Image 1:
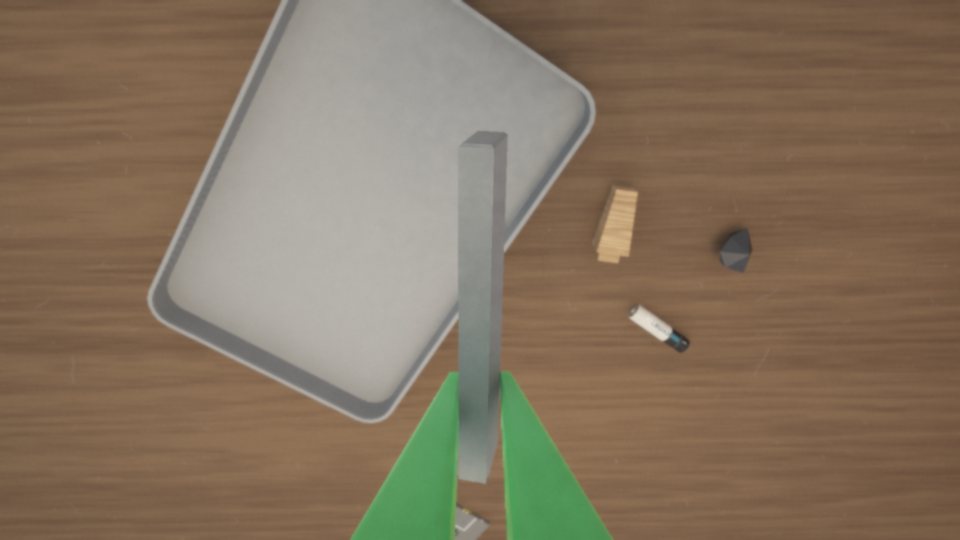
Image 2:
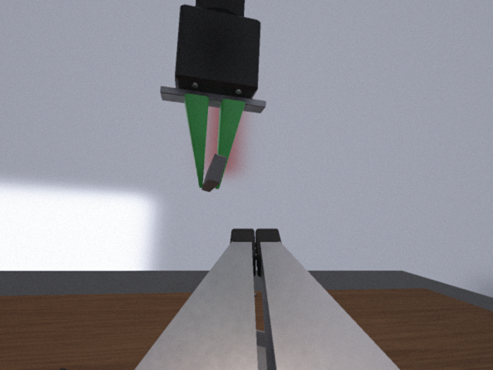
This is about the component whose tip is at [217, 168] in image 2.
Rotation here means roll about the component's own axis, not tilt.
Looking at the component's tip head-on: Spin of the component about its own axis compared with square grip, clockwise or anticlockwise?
Clockwise

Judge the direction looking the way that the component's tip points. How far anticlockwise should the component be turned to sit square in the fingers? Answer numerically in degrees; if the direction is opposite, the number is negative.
-12.7

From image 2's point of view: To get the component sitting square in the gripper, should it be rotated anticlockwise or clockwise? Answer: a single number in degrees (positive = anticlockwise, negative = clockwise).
12.7

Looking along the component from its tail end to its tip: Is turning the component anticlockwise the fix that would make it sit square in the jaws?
No
